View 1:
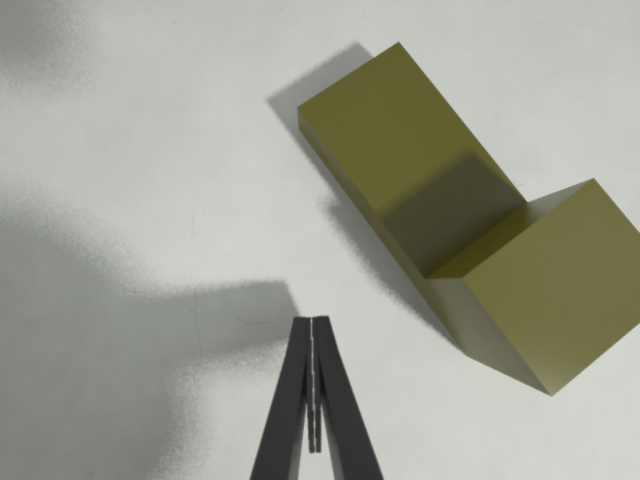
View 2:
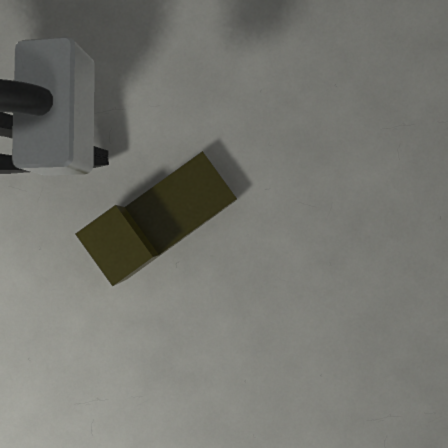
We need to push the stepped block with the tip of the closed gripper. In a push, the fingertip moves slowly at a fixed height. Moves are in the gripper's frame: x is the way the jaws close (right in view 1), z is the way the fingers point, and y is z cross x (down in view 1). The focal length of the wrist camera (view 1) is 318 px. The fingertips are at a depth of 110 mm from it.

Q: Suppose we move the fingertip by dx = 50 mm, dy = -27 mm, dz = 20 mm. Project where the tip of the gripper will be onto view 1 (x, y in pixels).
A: [446, 235]

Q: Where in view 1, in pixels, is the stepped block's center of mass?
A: [462, 223]

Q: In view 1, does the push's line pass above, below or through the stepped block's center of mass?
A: Through it

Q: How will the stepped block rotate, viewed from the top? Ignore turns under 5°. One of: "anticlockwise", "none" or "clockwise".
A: none
